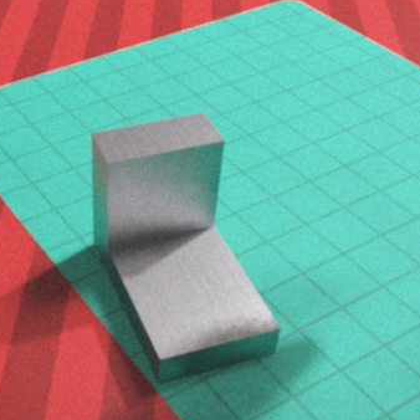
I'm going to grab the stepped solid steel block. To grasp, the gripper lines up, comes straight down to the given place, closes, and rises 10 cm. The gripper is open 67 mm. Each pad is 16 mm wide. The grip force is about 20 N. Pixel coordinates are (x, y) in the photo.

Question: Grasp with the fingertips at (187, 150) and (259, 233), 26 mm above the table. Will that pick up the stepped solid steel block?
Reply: No.
